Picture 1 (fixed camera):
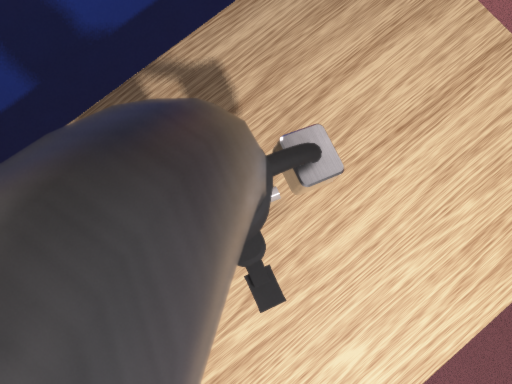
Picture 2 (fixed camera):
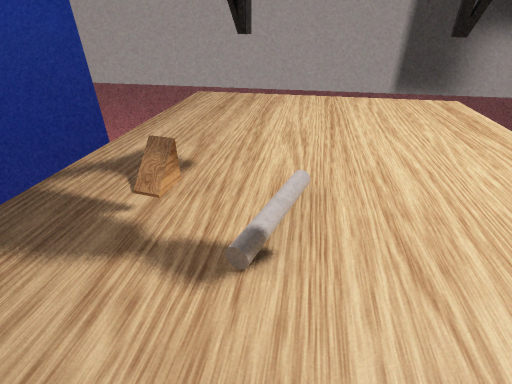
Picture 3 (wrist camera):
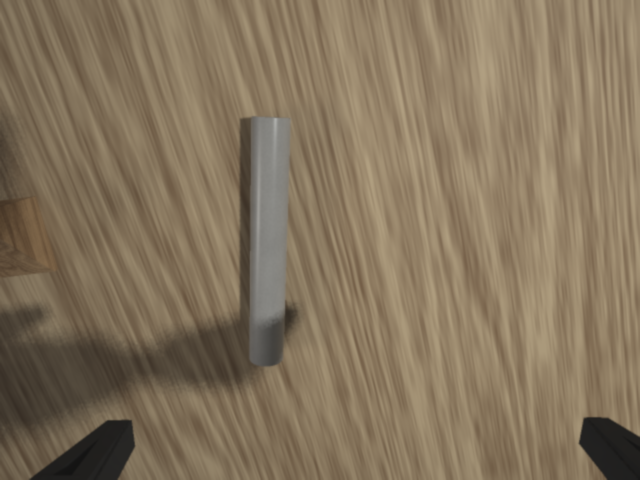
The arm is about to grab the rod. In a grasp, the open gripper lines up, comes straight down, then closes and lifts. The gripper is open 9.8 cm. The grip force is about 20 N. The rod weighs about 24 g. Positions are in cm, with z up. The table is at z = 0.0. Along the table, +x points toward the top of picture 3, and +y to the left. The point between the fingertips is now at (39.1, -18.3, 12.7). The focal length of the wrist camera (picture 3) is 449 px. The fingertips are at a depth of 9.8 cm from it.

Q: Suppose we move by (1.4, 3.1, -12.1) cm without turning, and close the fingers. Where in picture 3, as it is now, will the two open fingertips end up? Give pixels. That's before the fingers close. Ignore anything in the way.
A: (163, 228) and (373, 228)

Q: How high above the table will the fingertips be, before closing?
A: 0.6 cm

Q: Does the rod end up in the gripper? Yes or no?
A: Yes

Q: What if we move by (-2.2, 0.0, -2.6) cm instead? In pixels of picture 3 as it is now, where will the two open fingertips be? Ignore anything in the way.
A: (177, 434) and (516, 432)

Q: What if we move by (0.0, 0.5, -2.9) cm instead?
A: (156, 361) and (505, 360)

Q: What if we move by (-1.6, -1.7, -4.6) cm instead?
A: (245, 377) and (544, 376)
